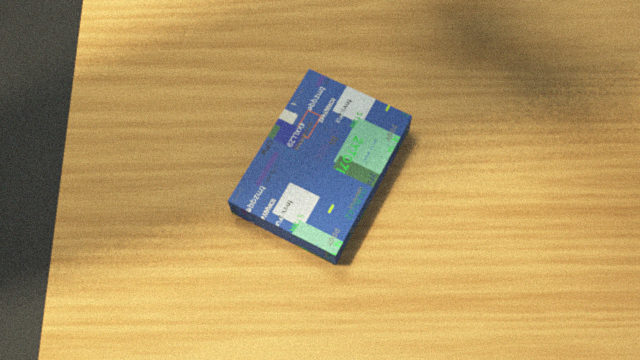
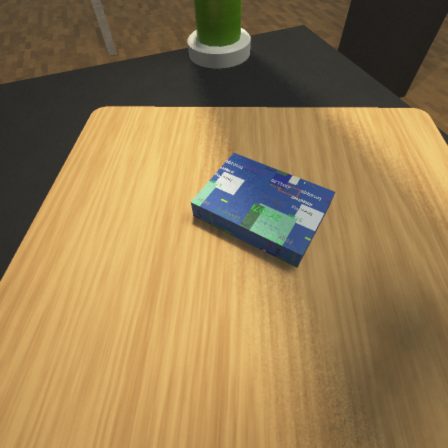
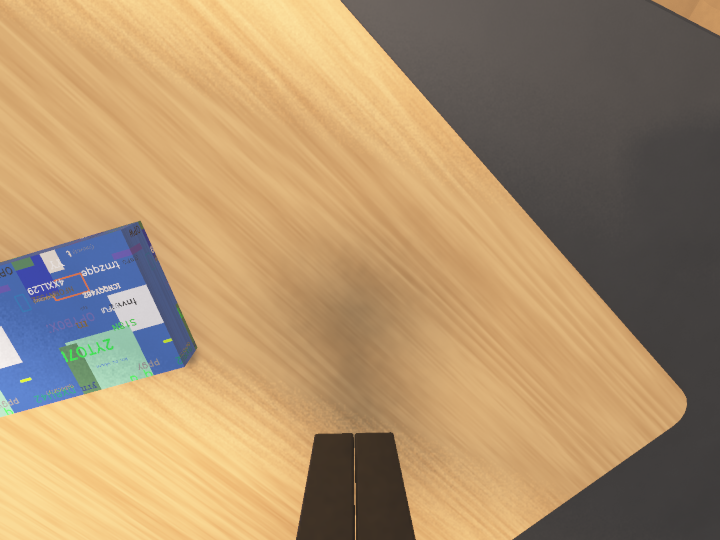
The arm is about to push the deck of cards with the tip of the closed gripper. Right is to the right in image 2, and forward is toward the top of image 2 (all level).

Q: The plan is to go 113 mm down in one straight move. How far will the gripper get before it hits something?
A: All the way
